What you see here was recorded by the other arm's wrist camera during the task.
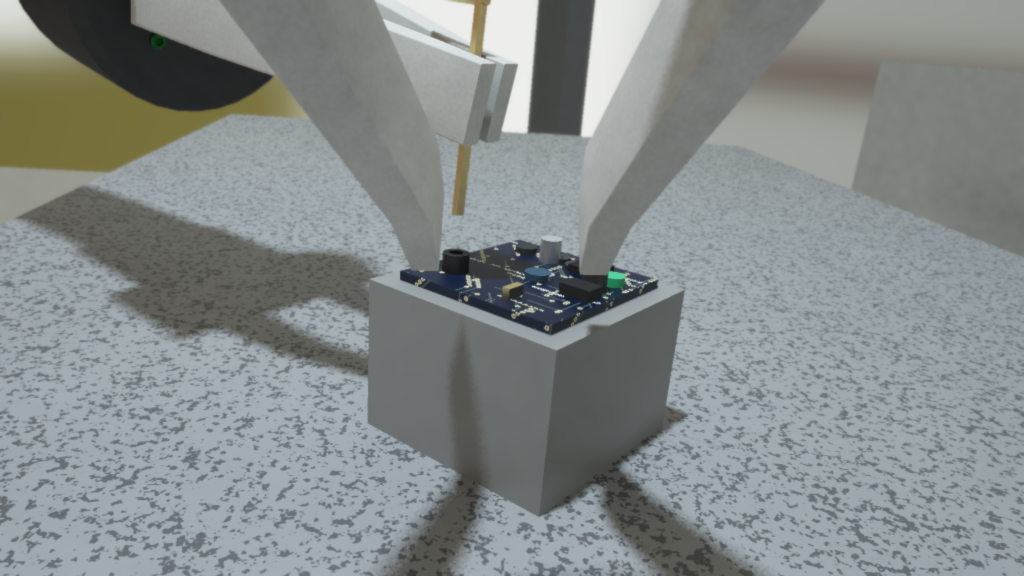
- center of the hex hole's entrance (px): [456, 252]
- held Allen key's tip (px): [457, 214]
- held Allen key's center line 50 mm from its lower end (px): [480, 5]
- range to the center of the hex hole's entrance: 19.7 cm
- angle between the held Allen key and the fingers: 81°
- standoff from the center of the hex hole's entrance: 10.9 mm
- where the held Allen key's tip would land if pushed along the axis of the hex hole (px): [455, 255]
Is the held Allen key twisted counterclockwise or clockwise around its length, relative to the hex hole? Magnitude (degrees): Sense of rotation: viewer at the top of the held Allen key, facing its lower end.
Hard to tell from this view: somewhere between 18° clockwise and 17° counterclockwise. A closer look or another angle would help.
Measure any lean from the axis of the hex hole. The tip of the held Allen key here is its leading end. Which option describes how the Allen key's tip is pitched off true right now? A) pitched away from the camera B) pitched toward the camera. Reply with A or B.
A
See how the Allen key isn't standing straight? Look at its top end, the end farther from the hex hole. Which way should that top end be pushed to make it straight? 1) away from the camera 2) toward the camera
1
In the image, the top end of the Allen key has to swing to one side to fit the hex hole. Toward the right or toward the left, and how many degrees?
Toward the left, 3°
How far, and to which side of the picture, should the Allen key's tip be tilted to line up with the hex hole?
3° to the right
